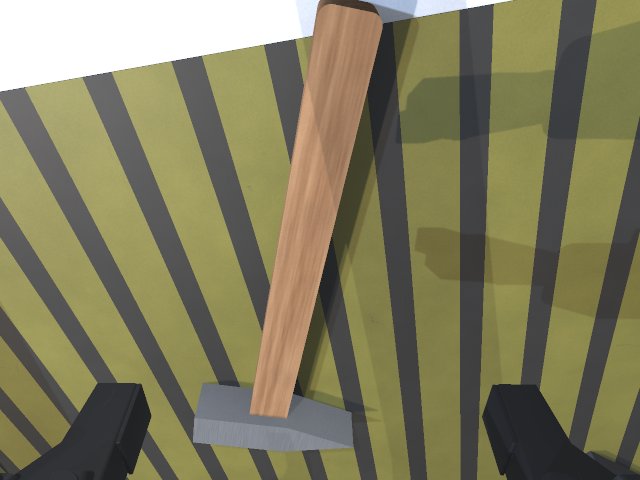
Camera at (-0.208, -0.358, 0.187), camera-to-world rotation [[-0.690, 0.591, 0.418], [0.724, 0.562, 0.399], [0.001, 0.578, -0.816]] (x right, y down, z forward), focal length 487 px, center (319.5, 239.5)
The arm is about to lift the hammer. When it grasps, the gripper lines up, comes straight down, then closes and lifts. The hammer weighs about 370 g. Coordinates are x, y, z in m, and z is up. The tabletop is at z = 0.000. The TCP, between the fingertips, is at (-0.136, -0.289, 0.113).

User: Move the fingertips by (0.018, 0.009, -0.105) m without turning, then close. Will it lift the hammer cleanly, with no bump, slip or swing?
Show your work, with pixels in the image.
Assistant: Open fingertips: (211, 224) and (397, 225)
Their height above the table: 0.008 m
Way in: clear.
The fingers overlap it by 0.010 m from their tips.
Width at the pads: 0.023 m
Once gripped, the pads press on it about 10° from head-on.
Weight: about 370 g
Center of mass: (265, 402), 0.123 m horizontally from the middle of where it's gripped
That's more twist than the pads can resist.
Answer: No.
